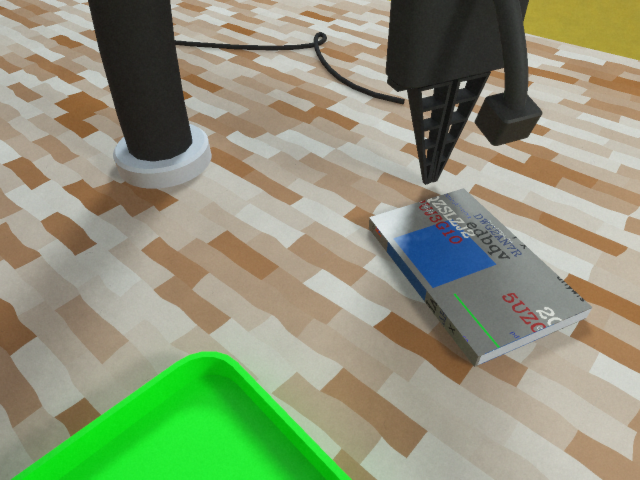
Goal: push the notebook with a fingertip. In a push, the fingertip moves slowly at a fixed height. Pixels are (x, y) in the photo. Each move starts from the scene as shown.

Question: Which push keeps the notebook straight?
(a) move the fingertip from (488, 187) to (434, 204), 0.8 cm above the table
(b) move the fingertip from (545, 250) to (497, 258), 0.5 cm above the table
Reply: (b)

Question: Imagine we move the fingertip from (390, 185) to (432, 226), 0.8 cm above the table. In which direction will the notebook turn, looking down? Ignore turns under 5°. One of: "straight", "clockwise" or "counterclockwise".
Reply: straight

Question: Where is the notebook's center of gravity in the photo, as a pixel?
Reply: (468, 263)
